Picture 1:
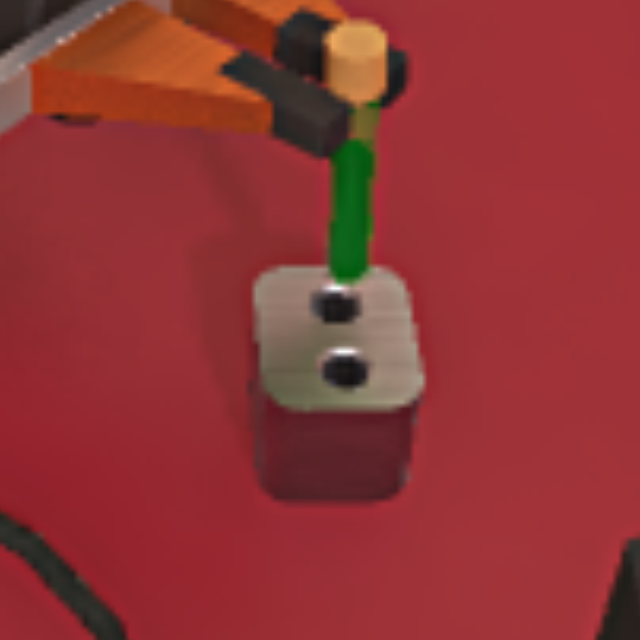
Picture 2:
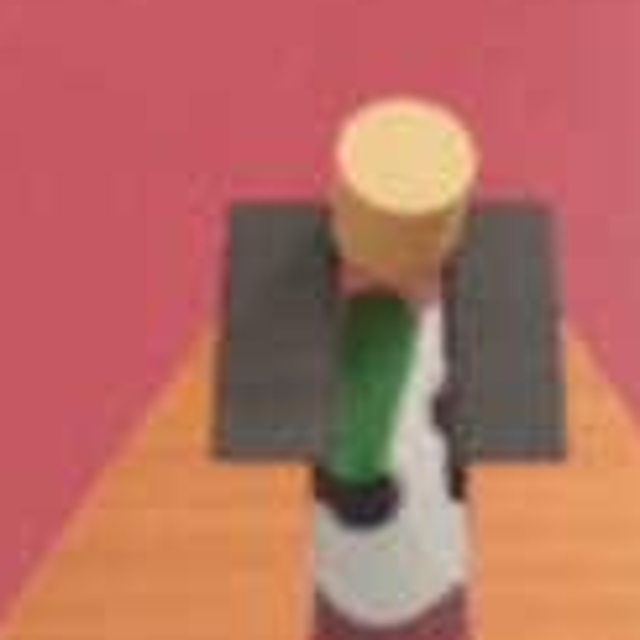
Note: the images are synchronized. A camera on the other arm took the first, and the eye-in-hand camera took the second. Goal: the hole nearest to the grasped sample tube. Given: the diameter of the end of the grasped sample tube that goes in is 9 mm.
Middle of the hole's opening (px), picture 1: [336, 304]
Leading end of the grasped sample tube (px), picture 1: [348, 272]
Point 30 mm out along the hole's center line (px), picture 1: [347, 194]
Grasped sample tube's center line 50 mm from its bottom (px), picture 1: [355, 85]
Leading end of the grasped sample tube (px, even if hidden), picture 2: [356, 448]
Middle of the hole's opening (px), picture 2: [361, 490]
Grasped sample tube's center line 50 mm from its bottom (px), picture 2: [394, 227]
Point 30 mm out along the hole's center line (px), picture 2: [355, 392]
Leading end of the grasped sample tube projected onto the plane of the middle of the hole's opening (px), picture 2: [357, 477]
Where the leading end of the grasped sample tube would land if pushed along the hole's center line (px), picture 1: [344, 307]
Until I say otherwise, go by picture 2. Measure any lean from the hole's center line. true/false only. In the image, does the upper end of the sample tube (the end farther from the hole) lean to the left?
false
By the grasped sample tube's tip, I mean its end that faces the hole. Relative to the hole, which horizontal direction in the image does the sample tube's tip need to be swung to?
Right
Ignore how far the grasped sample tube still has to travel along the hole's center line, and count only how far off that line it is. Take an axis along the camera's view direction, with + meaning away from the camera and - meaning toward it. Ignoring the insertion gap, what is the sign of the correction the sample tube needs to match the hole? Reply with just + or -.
-
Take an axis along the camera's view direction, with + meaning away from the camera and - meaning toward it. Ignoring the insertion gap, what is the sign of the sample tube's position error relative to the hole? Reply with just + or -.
+
